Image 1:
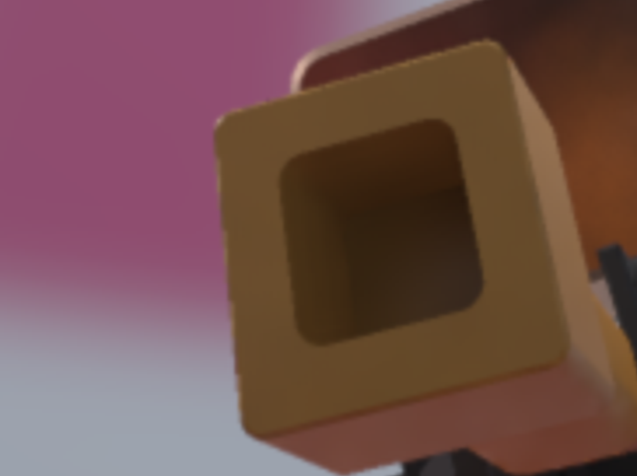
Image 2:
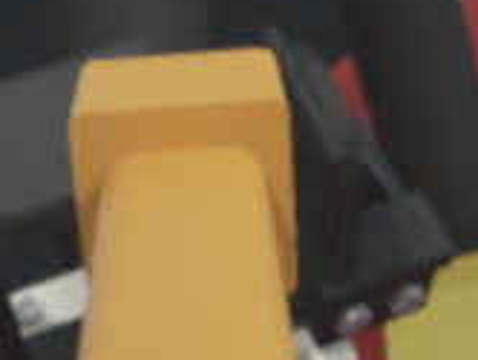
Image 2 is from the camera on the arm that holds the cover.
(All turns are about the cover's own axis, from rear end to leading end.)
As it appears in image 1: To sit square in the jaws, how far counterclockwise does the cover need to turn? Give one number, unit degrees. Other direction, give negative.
4

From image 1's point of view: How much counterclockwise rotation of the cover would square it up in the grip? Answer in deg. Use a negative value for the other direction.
4

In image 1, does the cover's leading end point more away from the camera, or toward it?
toward

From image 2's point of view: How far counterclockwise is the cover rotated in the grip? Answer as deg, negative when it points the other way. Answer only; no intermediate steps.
4

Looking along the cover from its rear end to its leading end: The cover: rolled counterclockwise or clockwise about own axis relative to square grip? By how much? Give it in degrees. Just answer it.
counterclockwise, 4°
